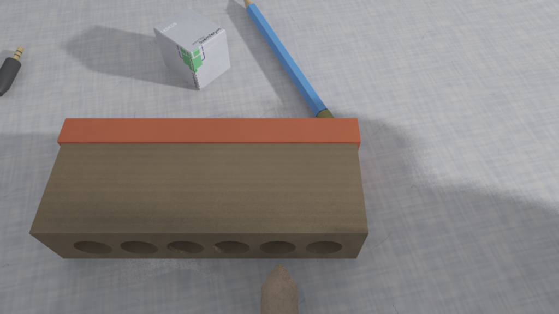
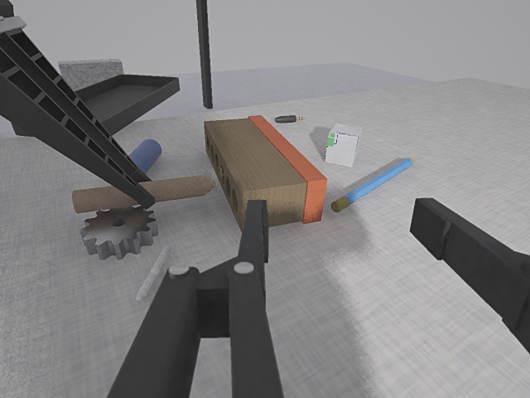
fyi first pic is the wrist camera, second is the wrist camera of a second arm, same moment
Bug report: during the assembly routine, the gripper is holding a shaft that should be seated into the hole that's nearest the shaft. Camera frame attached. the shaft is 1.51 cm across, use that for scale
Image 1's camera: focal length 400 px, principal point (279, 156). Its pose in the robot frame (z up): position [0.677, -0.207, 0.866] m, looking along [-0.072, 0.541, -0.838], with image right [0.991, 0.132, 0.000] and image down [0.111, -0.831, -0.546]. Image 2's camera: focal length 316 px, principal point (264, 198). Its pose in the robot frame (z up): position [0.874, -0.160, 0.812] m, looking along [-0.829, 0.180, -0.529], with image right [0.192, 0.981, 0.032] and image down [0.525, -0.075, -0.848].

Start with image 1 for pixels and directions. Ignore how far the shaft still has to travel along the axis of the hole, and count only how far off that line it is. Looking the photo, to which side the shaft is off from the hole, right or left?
Right

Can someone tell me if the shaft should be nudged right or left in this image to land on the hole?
It should be nudged left.

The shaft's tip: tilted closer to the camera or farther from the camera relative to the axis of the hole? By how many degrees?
0°

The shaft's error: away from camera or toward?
Toward the camera.

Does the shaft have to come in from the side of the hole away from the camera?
No
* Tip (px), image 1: (279, 265)
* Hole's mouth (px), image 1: (277, 247)
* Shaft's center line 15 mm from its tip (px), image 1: (279, 302)
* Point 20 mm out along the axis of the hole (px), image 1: (277, 293)
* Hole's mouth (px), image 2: (228, 186)
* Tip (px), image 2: (215, 183)
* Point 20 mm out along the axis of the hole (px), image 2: (201, 190)
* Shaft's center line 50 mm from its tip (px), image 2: (143, 193)
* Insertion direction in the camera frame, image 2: [0.95, -0.14, 0.29]
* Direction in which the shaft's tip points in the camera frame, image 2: [0.95, -0.14, 0.29]
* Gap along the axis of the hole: 10 mm
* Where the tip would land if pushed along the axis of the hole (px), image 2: (228, 182)
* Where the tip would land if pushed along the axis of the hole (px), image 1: (279, 244)
